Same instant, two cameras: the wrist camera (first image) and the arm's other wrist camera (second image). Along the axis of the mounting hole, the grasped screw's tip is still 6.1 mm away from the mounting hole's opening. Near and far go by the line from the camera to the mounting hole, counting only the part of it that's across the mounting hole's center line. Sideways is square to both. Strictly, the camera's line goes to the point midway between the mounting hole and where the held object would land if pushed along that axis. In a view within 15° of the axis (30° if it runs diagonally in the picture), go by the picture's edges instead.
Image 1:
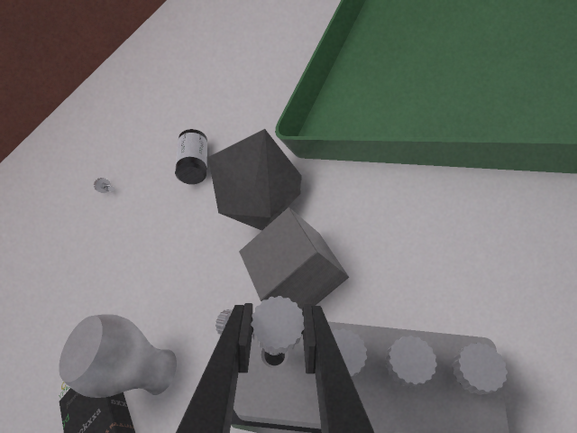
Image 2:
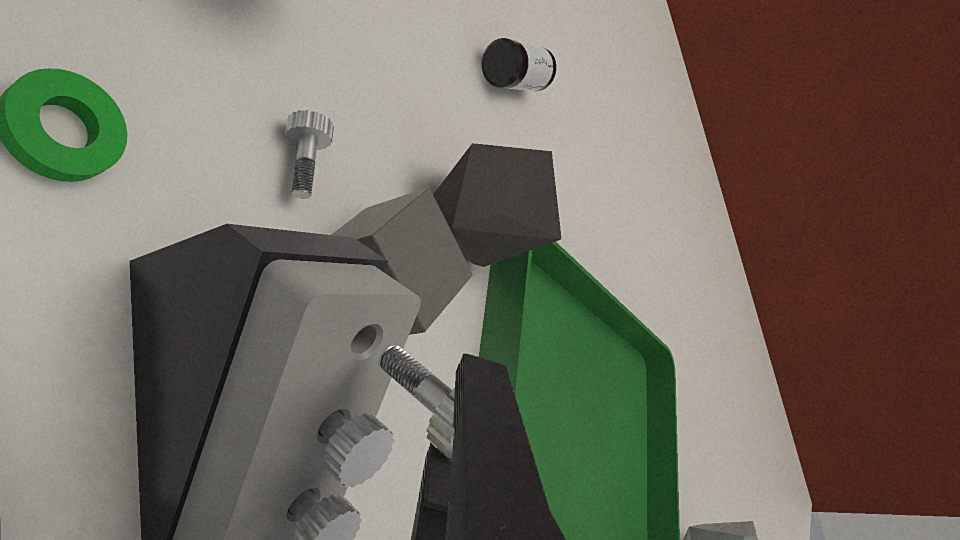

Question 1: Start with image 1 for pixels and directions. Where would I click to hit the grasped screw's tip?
(274, 346)
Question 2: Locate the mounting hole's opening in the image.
(274, 354)
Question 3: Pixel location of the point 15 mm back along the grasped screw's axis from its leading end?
(276, 332)
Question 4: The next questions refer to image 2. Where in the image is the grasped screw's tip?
(389, 356)
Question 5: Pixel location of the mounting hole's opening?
(366, 342)
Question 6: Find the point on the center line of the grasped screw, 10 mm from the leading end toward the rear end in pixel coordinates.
(421, 383)
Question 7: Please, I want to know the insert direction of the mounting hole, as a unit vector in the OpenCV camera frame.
[-0.72, -0.43, 0.54]
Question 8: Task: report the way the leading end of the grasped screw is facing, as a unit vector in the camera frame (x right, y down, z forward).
[-0.71, -0.47, 0.52]
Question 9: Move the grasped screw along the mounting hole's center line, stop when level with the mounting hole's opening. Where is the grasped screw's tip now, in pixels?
(370, 341)
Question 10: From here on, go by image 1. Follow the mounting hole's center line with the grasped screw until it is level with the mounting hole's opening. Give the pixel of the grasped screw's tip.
(274, 351)
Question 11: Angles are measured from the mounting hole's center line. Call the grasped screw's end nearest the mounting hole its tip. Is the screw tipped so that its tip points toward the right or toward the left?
Its tip points toward the left.
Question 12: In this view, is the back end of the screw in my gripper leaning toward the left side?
No
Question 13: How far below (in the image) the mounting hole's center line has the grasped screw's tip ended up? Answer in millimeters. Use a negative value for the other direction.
-1.0
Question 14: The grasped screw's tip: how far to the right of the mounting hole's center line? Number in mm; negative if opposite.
-0.1
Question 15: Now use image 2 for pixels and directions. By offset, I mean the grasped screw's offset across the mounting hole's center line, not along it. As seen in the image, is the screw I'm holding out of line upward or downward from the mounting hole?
upward
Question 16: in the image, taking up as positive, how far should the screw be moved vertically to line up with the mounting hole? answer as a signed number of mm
-0.6 mm
